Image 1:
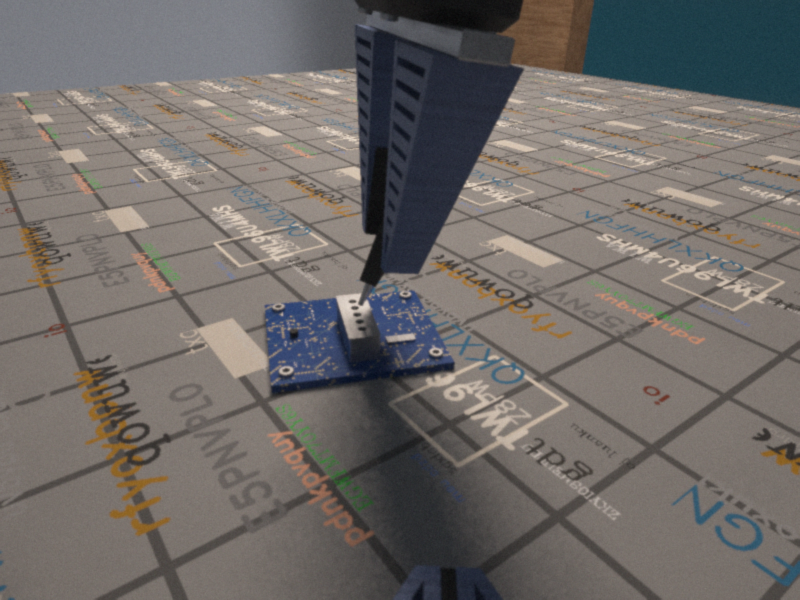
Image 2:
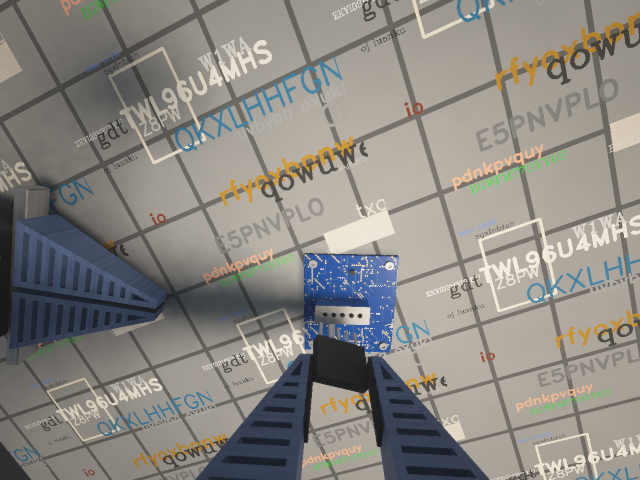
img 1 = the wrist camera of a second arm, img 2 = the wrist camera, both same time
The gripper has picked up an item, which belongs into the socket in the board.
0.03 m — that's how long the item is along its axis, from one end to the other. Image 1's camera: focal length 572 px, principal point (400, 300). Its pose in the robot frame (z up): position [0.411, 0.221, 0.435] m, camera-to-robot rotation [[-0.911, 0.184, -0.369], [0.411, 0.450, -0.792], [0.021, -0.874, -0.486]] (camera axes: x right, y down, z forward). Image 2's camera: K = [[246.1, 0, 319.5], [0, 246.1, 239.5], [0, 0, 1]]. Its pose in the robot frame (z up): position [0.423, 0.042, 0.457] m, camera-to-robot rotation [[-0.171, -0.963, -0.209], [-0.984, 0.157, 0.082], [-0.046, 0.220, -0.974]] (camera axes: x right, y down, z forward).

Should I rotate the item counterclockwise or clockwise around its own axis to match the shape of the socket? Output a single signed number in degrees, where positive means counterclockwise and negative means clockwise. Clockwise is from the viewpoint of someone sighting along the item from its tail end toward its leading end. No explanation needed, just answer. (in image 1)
+24
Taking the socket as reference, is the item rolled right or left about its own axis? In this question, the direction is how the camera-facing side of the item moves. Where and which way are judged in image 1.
left
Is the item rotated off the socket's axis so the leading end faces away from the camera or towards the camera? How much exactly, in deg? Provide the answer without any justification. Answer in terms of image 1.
6 degrees towards
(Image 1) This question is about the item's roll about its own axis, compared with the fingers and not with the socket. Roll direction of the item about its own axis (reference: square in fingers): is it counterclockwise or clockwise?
clockwise
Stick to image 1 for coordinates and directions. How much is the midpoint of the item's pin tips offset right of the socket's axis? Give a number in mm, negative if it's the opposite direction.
+3.4
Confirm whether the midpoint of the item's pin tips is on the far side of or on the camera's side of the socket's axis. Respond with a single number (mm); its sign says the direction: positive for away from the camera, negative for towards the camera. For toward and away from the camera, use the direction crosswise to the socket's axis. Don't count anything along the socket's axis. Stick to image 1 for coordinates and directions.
-2.2
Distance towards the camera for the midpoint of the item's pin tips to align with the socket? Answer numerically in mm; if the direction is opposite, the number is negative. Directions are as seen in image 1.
-2.2
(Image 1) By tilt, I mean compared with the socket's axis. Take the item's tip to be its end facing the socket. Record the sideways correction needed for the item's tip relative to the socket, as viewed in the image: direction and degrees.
Right, 20°
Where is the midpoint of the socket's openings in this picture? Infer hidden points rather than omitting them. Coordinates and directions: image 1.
(357, 314)
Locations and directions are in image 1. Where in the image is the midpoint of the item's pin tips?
(366, 295)
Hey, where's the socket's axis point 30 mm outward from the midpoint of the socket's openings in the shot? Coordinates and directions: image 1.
(355, 240)
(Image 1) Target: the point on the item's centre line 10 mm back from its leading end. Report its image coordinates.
(375, 271)
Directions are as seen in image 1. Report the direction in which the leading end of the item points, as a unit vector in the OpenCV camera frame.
[-0.35, 0.87, 0.34]
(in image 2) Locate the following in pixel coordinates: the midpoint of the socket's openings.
(342, 315)
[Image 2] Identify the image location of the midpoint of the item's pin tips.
(337, 328)
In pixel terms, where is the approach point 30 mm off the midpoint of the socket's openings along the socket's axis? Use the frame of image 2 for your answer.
(345, 349)
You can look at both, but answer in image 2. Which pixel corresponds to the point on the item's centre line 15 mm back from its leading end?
(339, 354)
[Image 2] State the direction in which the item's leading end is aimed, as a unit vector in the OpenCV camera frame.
[0.00, -0.55, 0.84]
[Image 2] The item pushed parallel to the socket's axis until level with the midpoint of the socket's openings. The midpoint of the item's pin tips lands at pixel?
(337, 319)
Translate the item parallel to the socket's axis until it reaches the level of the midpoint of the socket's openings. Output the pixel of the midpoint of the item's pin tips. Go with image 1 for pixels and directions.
(366, 317)
